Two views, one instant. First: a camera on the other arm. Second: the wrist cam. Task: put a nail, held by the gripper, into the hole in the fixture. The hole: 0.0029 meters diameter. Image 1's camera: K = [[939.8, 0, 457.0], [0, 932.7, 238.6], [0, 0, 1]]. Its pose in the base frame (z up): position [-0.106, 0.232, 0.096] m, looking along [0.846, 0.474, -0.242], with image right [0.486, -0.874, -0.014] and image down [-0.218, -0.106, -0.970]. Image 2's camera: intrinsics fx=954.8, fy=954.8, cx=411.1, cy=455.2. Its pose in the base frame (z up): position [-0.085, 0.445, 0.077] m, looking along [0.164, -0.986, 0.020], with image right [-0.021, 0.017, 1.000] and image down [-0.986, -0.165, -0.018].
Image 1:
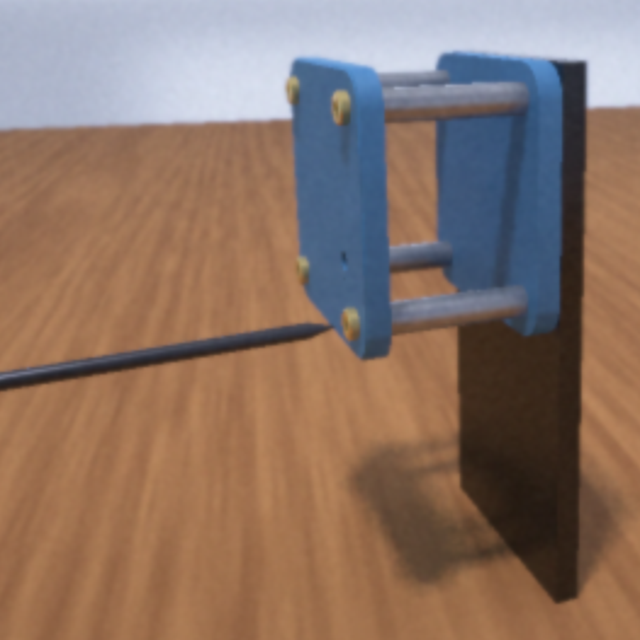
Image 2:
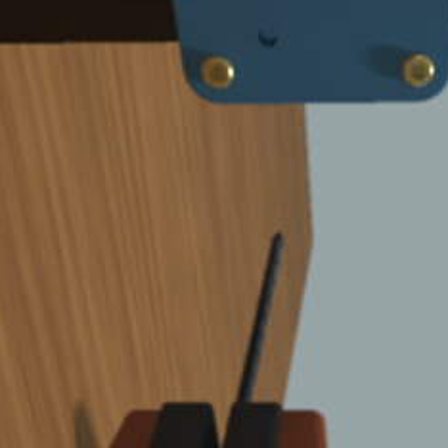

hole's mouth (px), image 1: x=344, y=261
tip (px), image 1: x=333, y=326
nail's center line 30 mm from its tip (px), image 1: x=56, y=372
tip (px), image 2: x=279, y=231
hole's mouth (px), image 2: x=267, y=37
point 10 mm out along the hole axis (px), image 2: x=261, y=60
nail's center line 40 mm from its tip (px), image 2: x=249, y=376
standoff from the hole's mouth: 8.8 mm
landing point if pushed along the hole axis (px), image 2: x=283, y=206
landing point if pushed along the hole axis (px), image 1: x=405, y=316

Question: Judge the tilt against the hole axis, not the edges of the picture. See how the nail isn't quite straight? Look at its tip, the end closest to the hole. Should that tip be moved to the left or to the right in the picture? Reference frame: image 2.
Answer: Left

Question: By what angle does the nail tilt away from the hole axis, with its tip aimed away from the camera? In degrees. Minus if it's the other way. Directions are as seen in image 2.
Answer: 0

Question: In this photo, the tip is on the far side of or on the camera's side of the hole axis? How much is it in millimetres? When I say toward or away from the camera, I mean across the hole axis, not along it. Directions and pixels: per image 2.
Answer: far side, 26.9 mm

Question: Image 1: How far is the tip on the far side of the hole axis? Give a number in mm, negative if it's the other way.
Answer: -26.7

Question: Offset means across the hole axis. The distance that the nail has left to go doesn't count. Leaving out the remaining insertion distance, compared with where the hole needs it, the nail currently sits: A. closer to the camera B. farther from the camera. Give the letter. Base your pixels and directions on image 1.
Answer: A

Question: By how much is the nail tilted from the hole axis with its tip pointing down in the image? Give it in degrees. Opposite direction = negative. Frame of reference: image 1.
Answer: -1
